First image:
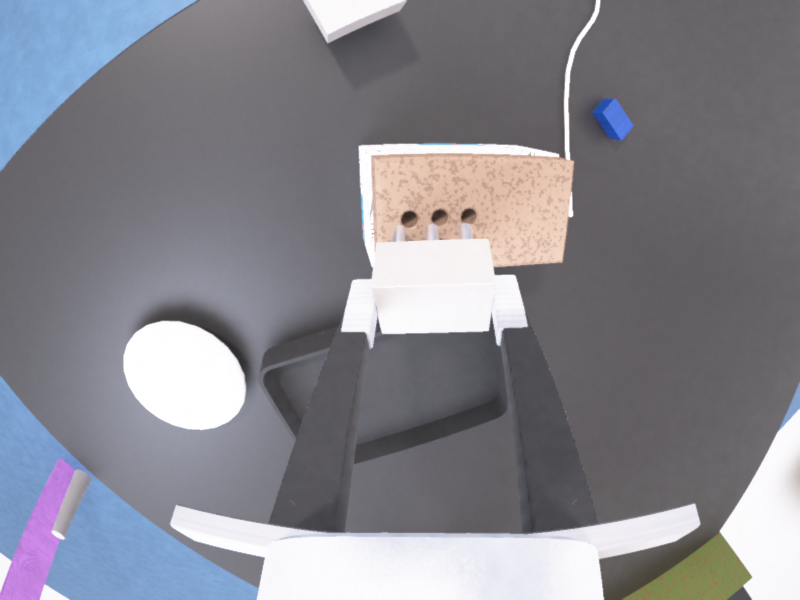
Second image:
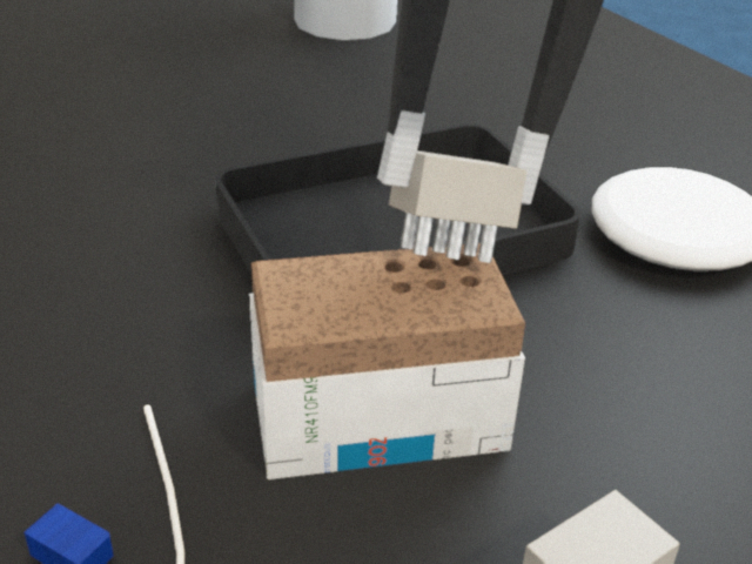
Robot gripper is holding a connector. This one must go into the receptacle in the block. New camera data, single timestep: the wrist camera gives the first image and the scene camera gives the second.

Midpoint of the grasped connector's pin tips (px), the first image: (432, 241)
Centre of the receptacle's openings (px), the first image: (440, 233)
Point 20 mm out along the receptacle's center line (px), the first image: (455, 249)
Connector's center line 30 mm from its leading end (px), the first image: (434, 304)
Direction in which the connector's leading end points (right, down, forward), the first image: [0.04, -0.78, 0.63]
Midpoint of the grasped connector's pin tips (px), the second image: (445, 254)
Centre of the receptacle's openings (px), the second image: (431, 272)
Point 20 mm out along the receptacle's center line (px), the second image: (435, 223)
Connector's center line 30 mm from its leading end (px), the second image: (460, 167)
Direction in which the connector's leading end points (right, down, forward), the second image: [-0.16, 0.97, 0.16]
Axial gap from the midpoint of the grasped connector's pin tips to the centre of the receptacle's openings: 6.7 mm
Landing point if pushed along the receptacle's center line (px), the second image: (444, 270)
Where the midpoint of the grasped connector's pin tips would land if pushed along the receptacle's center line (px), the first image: (428, 235)
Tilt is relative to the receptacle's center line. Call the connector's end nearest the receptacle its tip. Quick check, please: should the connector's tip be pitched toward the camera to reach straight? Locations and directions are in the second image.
No
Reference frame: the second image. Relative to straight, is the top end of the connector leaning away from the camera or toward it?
It leans 27.3 degrees away from the camera.
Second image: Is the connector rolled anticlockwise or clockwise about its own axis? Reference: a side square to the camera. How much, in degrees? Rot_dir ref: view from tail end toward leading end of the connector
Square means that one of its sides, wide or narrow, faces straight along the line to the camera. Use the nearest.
Anticlockwise, 24.8°
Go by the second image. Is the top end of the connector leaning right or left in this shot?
Right.
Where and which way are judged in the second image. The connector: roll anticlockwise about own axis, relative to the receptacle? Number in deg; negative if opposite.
6.4
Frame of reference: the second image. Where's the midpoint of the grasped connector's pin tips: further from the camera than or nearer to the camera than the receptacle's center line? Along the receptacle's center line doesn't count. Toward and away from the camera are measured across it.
Further
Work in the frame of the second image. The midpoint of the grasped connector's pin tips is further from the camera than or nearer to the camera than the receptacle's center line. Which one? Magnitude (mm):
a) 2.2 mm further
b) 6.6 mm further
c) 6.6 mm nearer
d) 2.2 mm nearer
a
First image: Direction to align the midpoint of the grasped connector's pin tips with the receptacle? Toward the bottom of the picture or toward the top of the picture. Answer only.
Up
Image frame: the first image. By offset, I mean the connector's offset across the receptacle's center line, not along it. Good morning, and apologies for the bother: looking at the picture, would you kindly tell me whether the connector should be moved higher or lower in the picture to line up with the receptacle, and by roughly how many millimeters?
Higher, by 1.0 mm
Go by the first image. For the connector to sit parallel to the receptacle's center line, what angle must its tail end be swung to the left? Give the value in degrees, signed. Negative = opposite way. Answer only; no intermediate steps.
-11.7
